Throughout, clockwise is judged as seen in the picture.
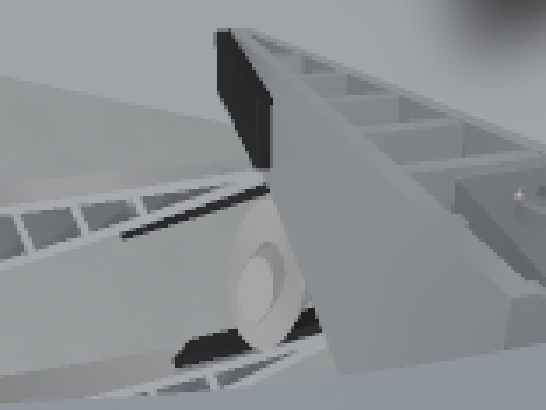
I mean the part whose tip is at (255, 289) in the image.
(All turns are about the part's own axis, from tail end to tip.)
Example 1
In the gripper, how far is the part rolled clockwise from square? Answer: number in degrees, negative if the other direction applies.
+27
